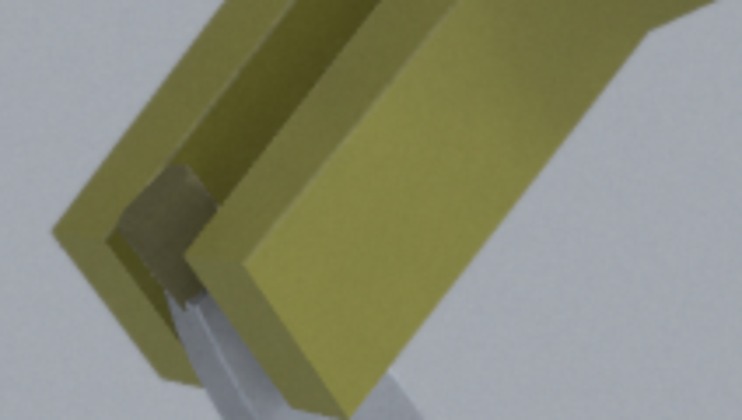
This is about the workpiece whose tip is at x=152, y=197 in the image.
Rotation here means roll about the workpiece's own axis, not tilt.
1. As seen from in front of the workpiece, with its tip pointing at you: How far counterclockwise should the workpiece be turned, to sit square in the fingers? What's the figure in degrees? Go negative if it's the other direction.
13
